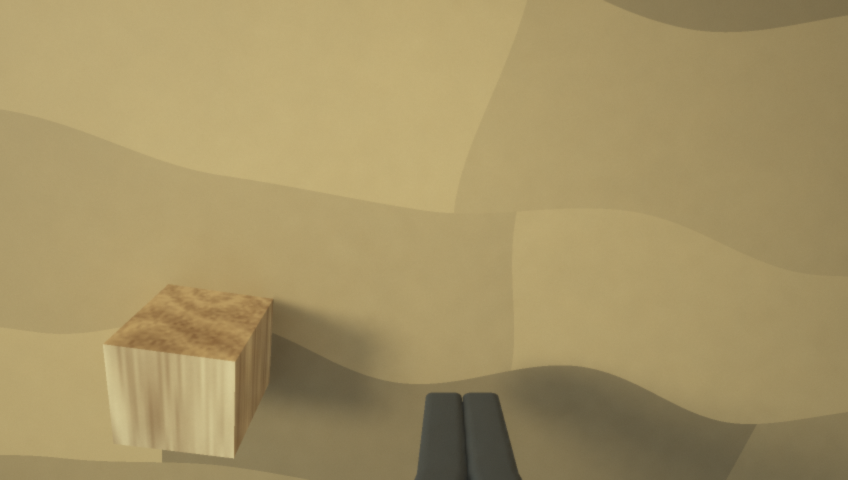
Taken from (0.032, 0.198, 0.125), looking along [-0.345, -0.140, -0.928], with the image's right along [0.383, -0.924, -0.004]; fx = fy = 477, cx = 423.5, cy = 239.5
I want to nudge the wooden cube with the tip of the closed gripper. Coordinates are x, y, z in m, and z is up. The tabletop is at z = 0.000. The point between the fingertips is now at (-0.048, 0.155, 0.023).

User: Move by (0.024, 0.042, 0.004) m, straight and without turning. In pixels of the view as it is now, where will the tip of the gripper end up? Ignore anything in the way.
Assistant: (337, 292)

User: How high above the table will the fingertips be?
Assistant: 0.027 m

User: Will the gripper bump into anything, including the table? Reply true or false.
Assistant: false

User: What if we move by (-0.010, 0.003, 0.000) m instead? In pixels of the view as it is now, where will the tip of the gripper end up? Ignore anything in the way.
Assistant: (434, 434)

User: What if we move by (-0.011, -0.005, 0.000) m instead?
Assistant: (460, 446)

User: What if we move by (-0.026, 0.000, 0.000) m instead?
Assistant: (423, 478)

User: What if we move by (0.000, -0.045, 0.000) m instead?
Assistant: (606, 460)

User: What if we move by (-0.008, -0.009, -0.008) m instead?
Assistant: (475, 420)
